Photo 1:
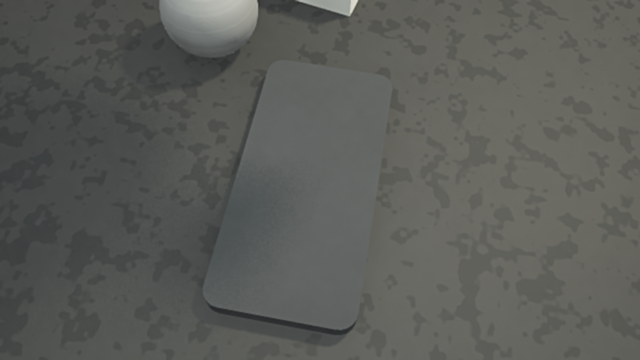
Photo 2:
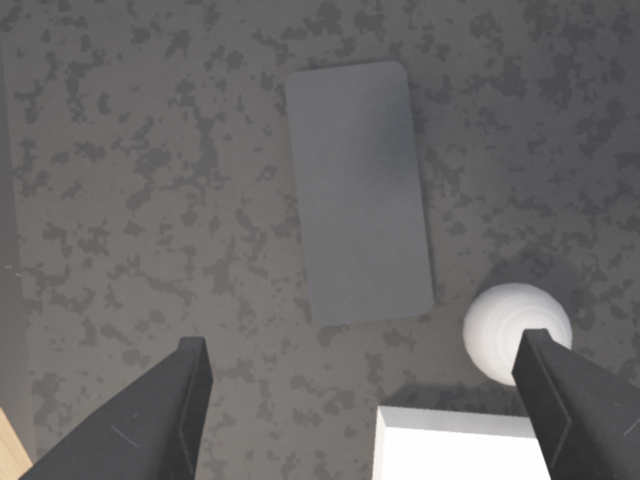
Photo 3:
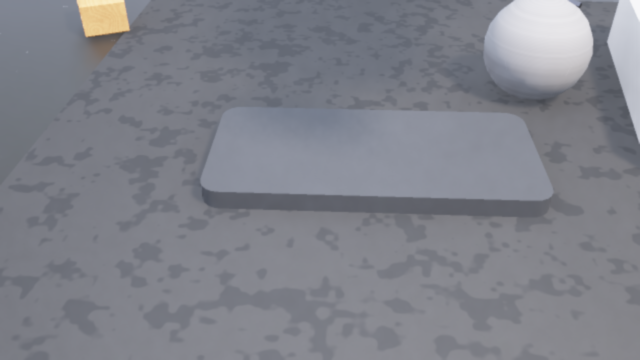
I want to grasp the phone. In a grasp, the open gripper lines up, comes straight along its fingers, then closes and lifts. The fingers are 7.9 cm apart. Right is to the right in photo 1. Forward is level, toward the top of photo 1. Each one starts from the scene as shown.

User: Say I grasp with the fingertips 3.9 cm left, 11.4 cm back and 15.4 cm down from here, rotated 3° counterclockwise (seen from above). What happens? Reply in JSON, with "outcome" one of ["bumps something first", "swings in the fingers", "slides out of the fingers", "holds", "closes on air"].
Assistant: {"outcome": "holds"}

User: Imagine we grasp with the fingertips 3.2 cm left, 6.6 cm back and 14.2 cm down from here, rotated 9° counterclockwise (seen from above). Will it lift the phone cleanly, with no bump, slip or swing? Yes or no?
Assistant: No

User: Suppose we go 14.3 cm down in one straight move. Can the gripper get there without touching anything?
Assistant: Yes.
